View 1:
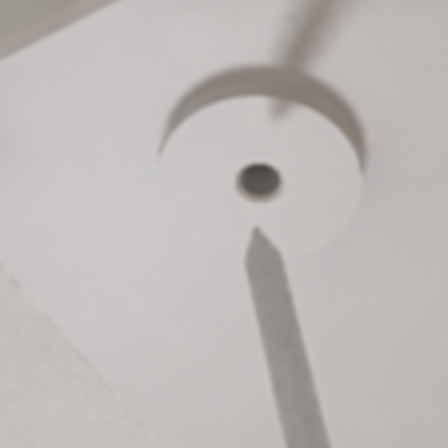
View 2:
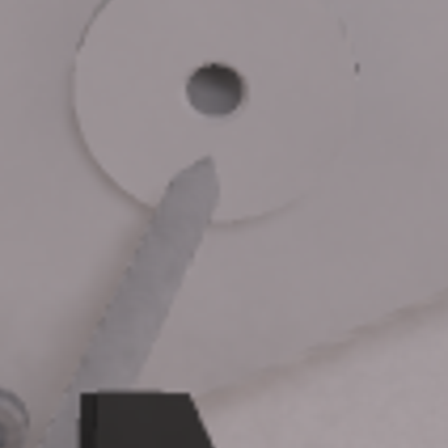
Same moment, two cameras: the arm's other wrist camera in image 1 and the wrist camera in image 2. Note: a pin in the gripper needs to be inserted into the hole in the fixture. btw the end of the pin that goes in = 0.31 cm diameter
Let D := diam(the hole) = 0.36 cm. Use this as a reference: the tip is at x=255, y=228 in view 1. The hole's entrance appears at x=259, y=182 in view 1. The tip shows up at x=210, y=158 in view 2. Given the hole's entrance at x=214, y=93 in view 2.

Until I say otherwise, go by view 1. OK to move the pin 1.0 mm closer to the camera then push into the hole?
No. That move goes the wrong way. Tilt the pin's back end 10° left and 4° farther from the camera, pivoting on its tip. Move the pin 1.0 mm farther from the camera. Then guide it straight in.
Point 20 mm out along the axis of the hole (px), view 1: x=250, y=331
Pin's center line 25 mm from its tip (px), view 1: x=301, y=419
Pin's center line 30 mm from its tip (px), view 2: x=87, y=415
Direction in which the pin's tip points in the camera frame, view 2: [0.23, -0.44, 0.87]
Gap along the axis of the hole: 7.9 mm
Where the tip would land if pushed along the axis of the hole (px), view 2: x=214, y=107
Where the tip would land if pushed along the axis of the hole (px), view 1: x=259, y=173
